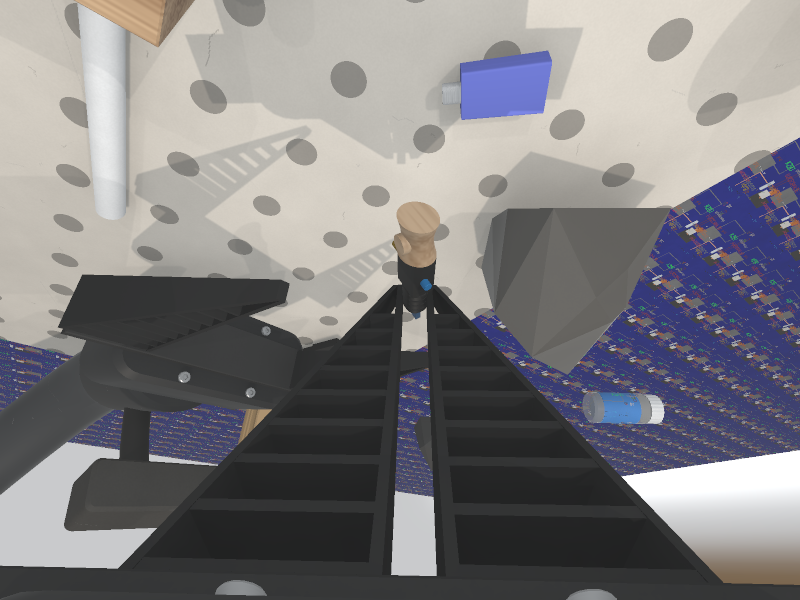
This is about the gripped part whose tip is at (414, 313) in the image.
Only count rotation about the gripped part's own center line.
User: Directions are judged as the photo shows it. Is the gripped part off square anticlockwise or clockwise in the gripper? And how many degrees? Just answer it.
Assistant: Anticlockwise, 30°
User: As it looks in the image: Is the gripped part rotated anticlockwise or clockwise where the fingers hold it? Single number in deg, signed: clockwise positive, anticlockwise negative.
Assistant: -30
